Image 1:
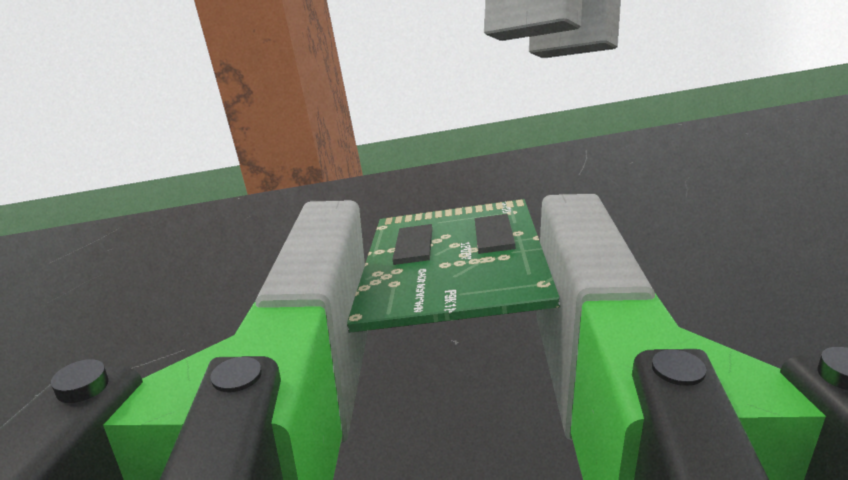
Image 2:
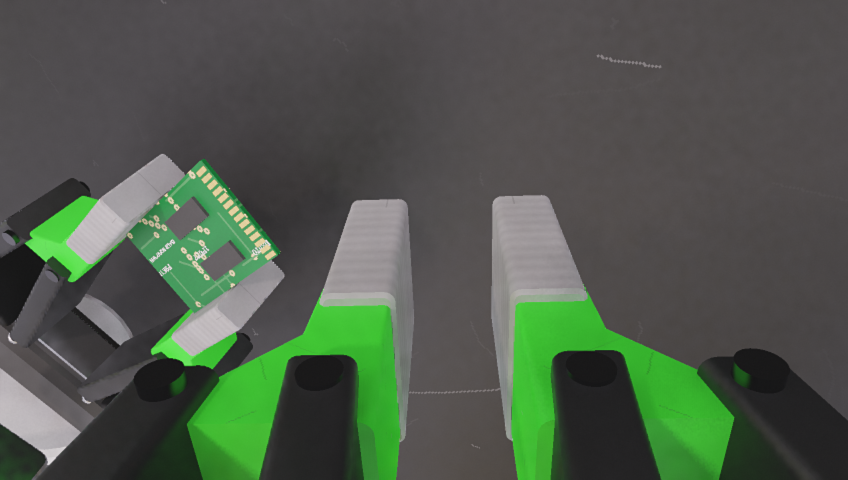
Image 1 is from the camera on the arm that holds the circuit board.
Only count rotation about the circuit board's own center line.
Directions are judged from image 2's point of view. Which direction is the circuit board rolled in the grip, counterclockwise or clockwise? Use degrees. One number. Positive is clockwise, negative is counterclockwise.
+6.9

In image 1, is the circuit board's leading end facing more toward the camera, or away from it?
Away

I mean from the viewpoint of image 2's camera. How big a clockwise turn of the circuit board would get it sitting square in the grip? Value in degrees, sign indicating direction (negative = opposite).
-6.9
